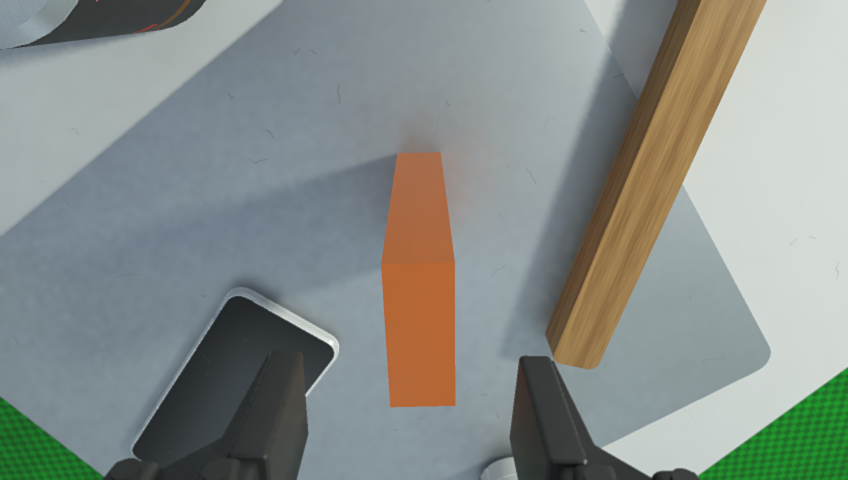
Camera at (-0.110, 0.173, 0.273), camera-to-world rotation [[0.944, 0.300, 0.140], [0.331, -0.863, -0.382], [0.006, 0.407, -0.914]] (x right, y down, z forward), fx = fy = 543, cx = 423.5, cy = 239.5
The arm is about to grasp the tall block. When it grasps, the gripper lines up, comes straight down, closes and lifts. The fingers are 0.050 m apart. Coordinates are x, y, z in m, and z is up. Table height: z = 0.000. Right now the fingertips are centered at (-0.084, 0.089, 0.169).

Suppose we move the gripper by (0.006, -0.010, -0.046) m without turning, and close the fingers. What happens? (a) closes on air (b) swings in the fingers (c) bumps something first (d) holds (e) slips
d

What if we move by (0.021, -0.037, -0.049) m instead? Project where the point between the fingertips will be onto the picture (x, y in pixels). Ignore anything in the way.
(434, 398)

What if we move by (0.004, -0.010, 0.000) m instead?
(411, 431)
